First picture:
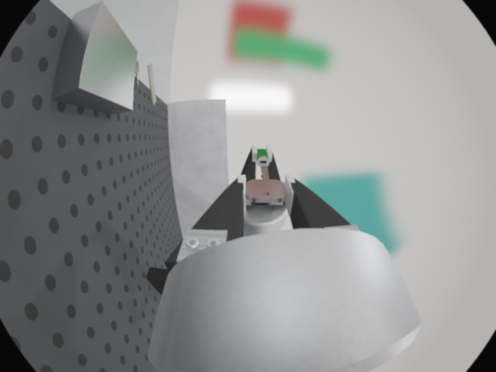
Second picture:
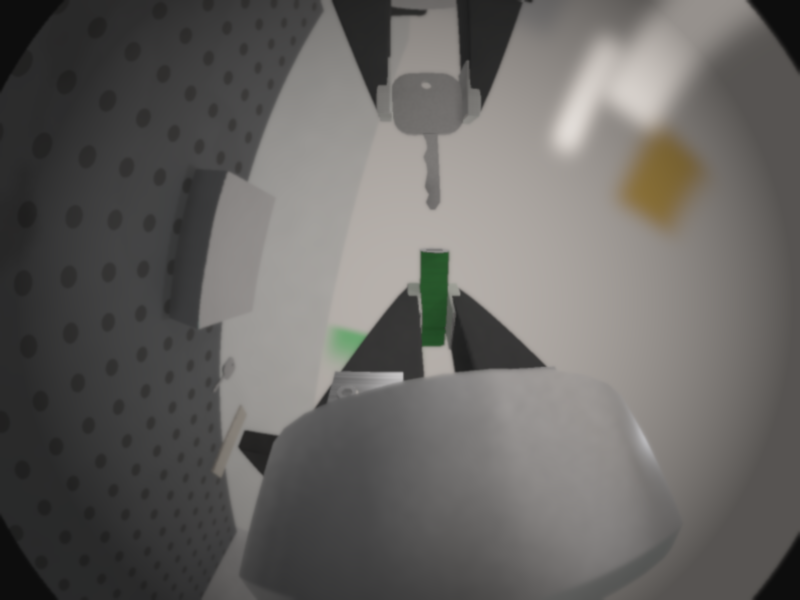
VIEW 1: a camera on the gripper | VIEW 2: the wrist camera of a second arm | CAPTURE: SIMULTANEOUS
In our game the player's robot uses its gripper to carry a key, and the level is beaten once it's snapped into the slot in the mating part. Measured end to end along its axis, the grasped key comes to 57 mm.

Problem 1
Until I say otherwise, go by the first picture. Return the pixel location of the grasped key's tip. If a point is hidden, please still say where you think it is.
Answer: x=263, y=166
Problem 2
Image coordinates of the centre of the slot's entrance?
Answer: x=263, y=162
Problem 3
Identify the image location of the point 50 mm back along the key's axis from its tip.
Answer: x=266, y=195
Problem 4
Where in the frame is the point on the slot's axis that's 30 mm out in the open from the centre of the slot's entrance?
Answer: x=266, y=173
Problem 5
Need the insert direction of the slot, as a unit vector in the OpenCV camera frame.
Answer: [-0.01, -0.45, 0.89]
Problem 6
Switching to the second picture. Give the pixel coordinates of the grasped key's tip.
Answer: x=432, y=209
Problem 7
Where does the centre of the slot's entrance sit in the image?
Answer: x=434, y=250
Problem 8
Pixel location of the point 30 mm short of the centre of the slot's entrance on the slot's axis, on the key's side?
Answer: x=435, y=172
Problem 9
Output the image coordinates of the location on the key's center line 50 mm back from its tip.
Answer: x=426, y=88
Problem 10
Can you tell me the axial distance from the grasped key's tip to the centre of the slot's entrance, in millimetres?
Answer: 15.6 mm
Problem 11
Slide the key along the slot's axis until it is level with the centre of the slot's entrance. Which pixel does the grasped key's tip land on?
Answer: x=431, y=249
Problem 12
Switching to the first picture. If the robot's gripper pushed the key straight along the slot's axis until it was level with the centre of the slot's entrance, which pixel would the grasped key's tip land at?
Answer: x=262, y=161
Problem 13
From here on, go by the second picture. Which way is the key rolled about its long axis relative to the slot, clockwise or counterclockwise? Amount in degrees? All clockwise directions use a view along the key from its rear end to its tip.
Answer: Hard to tell from this view: probably between 17° clockwise and 12° counterclockwise. A closer look or another angle would help.
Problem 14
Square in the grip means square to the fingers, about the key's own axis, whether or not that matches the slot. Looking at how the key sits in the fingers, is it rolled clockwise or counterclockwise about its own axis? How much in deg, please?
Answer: Unclear from this view: probably between 11° clockwise and 19° counterclockwise. I'd look again from closer, or from another side.
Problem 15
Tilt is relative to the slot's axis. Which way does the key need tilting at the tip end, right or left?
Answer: Left
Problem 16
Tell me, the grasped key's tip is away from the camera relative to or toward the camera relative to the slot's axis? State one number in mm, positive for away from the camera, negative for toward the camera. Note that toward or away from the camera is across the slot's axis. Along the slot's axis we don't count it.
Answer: 1.1
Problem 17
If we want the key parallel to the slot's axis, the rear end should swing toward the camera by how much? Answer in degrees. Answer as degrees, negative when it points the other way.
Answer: -2
